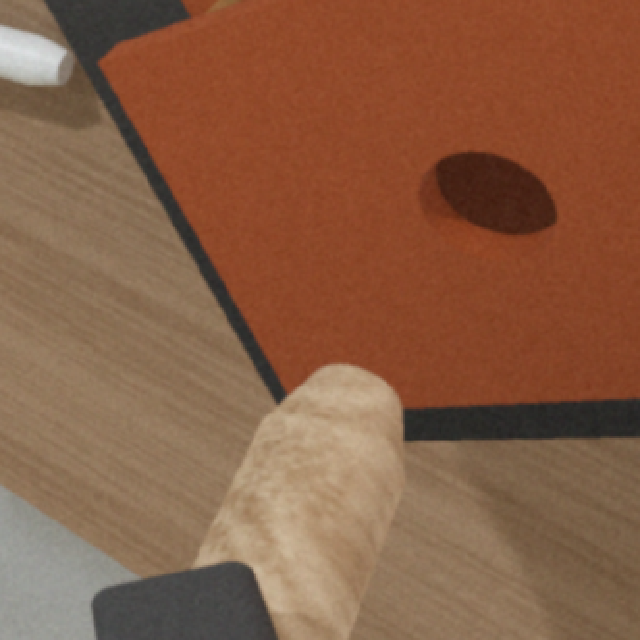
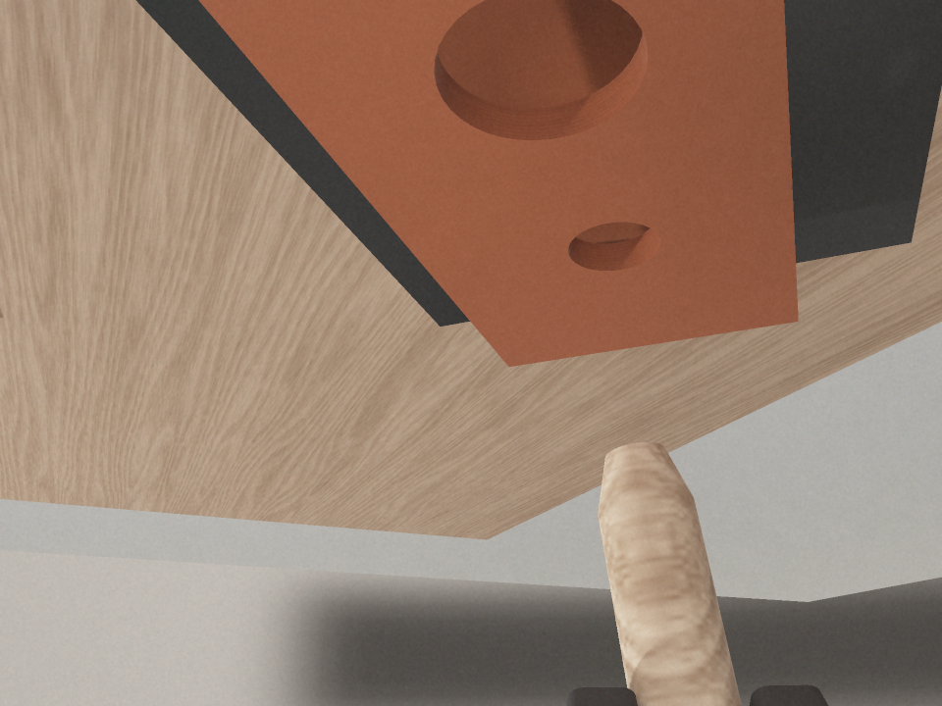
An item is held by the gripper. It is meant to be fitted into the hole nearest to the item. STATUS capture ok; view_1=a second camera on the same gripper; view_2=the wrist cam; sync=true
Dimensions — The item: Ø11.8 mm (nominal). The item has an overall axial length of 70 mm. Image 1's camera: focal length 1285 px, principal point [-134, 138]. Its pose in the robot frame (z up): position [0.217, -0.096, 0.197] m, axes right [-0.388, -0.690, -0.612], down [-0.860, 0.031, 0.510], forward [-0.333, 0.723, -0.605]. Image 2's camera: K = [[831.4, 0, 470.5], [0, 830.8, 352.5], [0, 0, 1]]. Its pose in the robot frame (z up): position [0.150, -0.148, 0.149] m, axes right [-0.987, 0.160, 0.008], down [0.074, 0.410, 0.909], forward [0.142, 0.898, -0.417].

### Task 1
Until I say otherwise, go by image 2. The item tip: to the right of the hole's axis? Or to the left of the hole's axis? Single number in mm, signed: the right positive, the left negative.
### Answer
+0.2
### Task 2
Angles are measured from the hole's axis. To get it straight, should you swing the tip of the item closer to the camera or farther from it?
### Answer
closer
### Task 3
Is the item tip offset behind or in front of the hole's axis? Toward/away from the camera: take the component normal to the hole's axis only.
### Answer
behind
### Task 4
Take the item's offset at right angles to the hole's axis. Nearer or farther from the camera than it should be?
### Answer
farther
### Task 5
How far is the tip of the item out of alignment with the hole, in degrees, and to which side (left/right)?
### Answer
5 degrees, left
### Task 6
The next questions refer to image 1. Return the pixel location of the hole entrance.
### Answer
[486, 207]
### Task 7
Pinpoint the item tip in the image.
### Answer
[355, 397]
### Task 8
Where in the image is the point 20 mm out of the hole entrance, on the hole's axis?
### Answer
[413, 329]
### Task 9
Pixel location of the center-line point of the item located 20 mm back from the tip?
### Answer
[275, 585]
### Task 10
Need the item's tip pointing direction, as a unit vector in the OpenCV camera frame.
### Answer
[0.53, -0.59, 0.61]
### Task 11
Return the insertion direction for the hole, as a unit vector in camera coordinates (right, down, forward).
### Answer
[0.61, -0.51, 0.60]
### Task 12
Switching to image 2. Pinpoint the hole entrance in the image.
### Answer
[614, 247]
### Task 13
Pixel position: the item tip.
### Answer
[635, 453]
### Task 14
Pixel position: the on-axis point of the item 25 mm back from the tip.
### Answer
[676, 661]
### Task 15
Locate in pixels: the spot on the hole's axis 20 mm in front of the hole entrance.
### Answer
[626, 379]
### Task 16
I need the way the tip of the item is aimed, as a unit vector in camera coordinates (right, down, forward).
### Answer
[-0.09, -0.87, 0.48]
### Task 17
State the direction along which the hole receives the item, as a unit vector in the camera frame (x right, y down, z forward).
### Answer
[-0.01, -0.91, 0.42]
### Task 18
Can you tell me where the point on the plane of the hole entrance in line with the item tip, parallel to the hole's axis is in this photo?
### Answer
[616, 253]
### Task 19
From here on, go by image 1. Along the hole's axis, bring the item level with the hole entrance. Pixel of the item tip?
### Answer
[468, 209]
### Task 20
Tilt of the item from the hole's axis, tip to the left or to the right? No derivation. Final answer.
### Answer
left
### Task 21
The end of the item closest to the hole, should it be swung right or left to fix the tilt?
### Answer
It should be swung right.
